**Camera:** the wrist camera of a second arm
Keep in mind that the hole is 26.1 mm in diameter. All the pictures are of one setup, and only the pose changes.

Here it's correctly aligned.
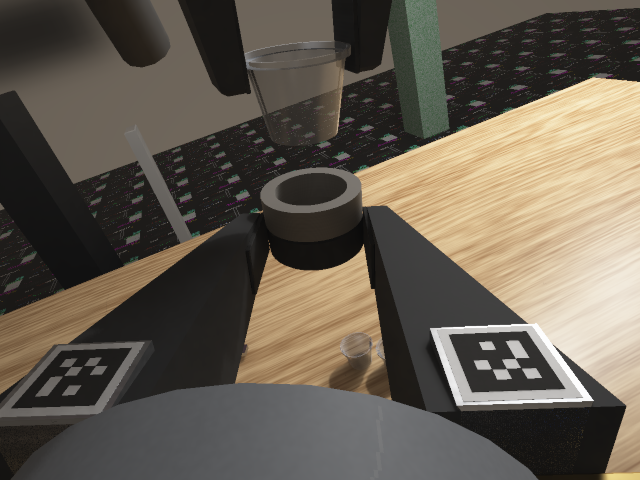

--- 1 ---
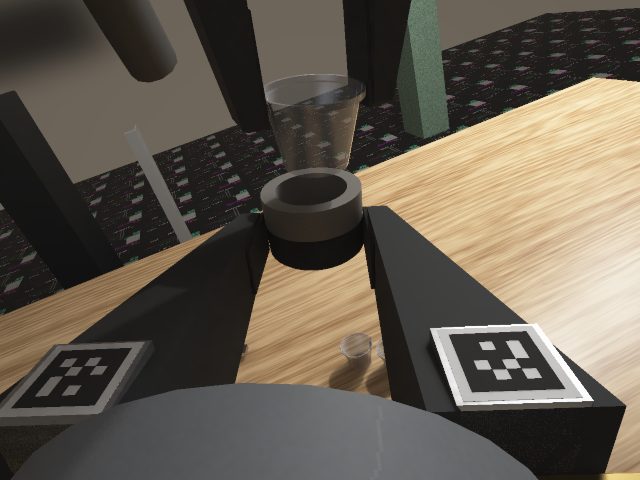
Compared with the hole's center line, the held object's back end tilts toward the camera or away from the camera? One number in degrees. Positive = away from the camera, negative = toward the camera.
-4
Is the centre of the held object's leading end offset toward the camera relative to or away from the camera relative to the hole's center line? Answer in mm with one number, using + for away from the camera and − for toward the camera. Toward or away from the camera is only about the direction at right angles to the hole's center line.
1
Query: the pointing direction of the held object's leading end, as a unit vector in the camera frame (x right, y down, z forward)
[0.05, 0.81, 0.59]

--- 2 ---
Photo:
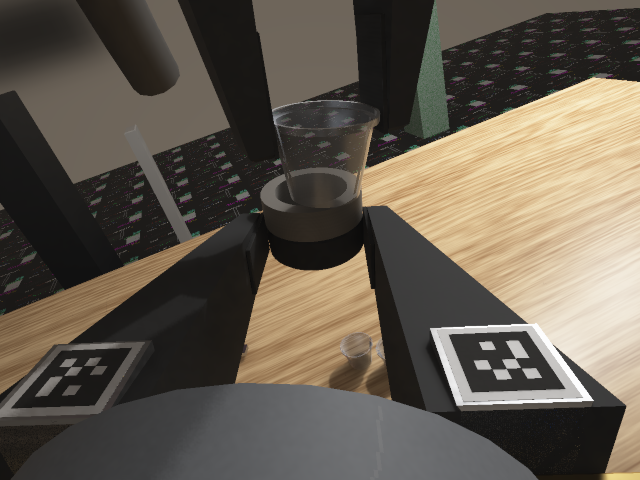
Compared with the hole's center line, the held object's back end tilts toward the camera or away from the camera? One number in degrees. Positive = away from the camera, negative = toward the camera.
2
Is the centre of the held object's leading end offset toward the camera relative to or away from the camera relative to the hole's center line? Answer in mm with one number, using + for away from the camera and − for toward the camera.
-14
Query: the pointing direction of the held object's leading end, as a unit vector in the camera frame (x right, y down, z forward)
[0.04, 0.86, 0.51]

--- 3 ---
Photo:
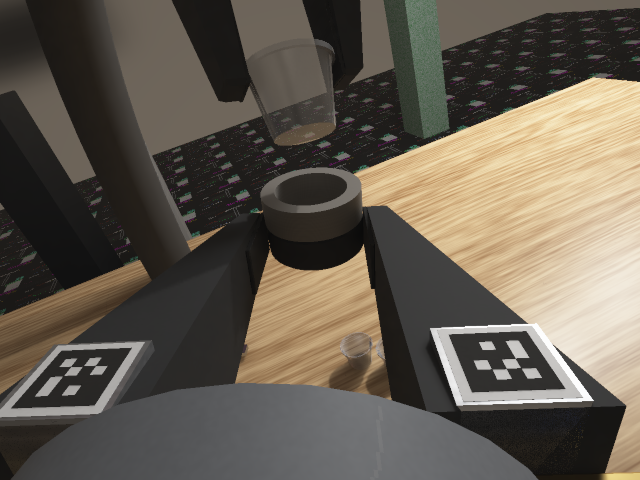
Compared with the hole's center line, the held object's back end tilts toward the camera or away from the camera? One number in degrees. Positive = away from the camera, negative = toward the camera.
34
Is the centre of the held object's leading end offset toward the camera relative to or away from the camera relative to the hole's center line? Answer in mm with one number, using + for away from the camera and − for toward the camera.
7
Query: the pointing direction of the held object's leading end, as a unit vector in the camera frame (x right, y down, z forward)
[0.24, 0.97, -0.02]

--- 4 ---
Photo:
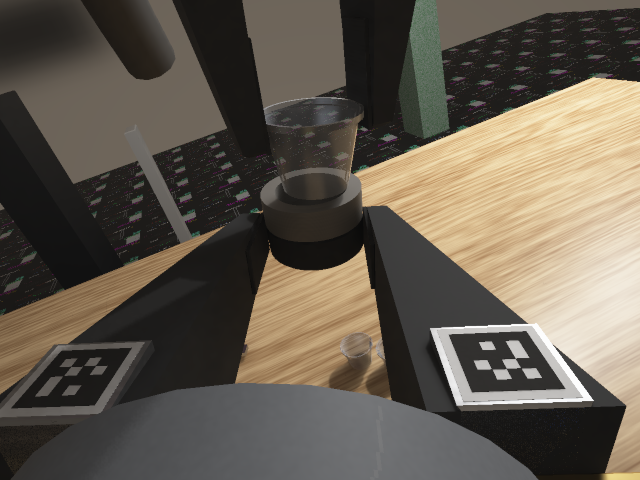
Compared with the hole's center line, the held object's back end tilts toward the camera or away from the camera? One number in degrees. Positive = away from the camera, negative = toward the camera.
1
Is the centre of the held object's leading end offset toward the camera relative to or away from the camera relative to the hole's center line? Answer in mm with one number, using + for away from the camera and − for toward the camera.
-5
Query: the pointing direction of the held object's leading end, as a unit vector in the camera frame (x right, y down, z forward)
[0.07, 0.84, 0.53]

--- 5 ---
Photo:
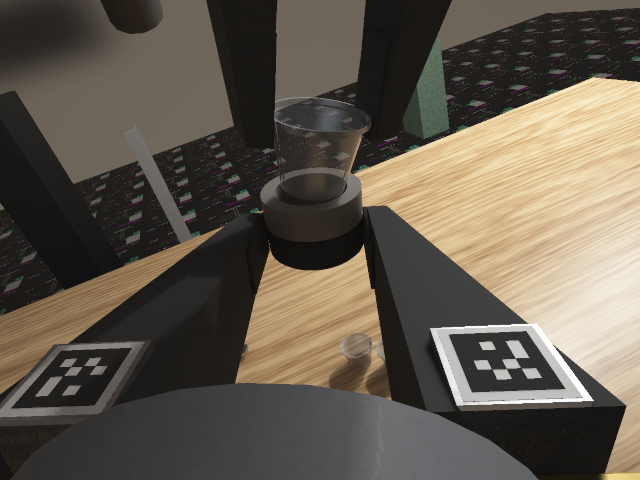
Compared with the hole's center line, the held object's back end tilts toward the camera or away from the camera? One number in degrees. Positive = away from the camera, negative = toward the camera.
-2
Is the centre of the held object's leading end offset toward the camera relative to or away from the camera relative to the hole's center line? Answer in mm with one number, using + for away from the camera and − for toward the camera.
-2
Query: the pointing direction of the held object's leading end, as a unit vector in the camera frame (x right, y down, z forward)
[-0.09, 0.82, 0.56]
